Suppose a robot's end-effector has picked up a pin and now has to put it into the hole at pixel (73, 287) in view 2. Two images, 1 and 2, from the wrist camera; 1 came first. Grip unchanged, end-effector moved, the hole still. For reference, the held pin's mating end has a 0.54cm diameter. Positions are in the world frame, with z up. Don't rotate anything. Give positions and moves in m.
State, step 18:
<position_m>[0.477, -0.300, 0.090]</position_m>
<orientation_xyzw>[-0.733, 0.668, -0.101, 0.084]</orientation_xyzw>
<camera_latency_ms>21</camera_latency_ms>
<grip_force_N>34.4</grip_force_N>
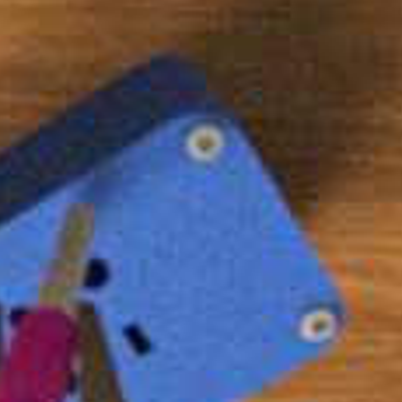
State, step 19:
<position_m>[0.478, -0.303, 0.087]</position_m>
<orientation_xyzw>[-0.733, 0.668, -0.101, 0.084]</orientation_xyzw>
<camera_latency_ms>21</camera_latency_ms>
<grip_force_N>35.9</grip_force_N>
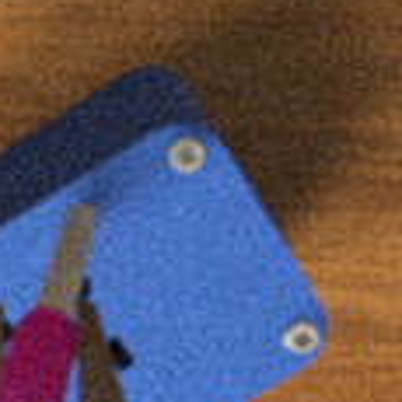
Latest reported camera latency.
21 ms
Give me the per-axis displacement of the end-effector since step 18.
[0.001, -0.003, -0.003]
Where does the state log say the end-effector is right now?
[0.478, -0.303, 0.087]
